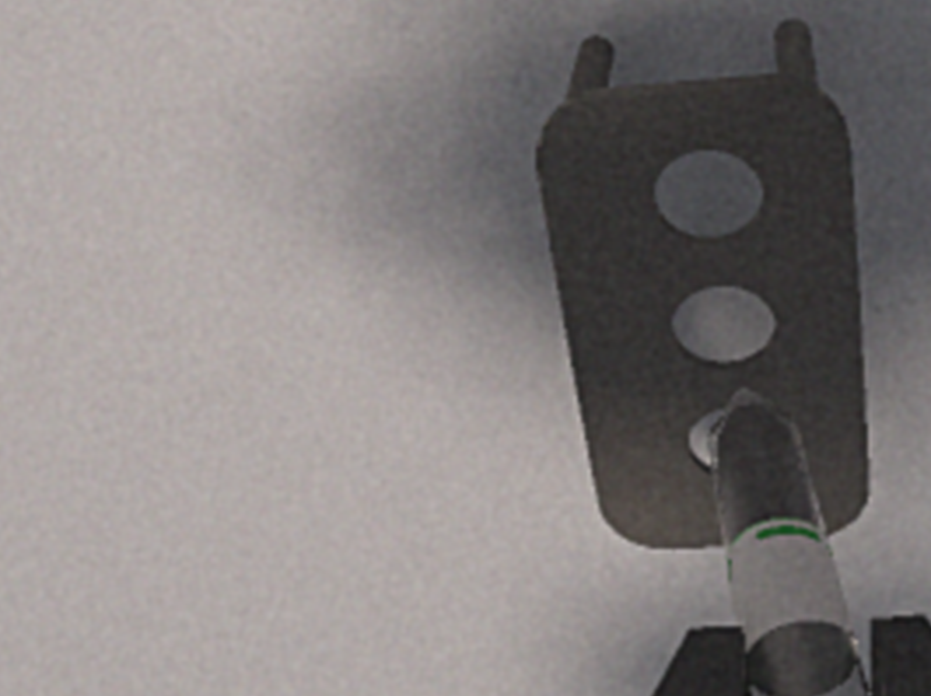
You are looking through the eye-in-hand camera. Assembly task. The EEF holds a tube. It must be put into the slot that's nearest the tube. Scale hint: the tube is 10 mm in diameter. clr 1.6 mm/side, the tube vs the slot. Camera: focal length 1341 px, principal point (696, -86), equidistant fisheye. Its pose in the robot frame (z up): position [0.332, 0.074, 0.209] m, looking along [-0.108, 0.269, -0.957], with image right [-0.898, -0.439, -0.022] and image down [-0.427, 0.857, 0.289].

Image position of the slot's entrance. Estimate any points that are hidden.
(723, 329)
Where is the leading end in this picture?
(744, 397)
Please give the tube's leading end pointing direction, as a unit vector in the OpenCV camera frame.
[-0.08, -0.21, 0.97]
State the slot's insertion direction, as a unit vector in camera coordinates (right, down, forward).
[0.02, -0.29, 0.96]
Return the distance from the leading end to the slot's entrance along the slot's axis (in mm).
17.4 mm
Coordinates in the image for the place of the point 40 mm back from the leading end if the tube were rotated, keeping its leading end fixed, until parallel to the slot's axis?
(747, 655)
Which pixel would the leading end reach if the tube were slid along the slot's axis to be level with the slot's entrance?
(742, 314)
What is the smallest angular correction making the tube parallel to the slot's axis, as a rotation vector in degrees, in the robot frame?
[-7, 3, 0]
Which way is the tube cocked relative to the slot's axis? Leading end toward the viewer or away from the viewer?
away
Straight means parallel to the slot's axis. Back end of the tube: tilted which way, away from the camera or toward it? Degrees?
Toward the camera, 5°
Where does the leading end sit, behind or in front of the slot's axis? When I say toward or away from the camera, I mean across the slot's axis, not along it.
in front
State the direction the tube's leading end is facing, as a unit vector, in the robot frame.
[0.06, 0.12, -0.99]
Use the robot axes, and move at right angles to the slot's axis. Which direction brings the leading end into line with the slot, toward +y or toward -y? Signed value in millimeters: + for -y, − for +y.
-3.2
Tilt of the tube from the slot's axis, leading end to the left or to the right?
left
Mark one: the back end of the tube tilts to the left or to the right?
right
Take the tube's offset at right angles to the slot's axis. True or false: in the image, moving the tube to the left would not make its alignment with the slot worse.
True
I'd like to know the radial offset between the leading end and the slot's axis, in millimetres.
3.3 mm
